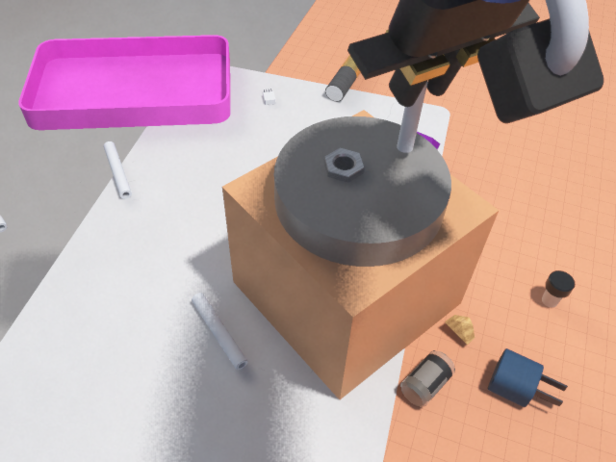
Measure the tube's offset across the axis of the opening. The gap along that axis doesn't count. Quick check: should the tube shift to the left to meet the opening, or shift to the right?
It should shift to the left.

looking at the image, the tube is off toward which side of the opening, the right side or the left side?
the right side

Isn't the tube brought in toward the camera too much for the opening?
No

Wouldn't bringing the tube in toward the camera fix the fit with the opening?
Yes
